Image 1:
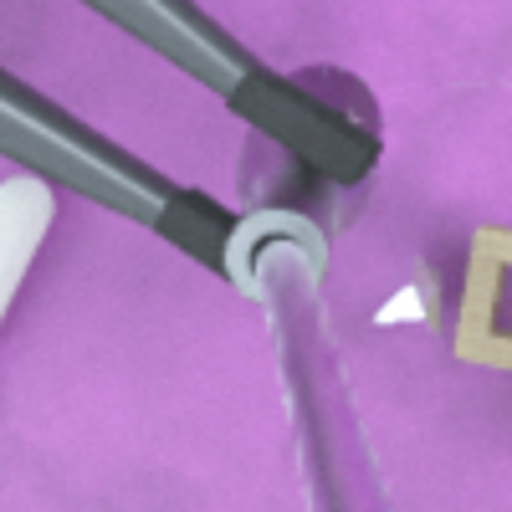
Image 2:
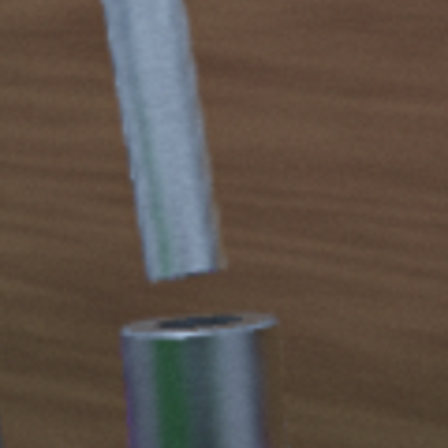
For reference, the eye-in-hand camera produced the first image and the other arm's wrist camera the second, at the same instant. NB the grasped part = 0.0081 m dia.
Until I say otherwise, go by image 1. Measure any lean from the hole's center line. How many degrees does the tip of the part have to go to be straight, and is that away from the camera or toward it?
3°, toward the camera
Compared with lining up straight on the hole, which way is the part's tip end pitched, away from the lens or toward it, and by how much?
Away from the lens, 3°
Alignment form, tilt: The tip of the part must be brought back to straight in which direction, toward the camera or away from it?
The tip must be brought back 3° toward the camera.
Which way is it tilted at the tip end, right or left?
left
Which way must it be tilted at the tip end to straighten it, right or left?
right
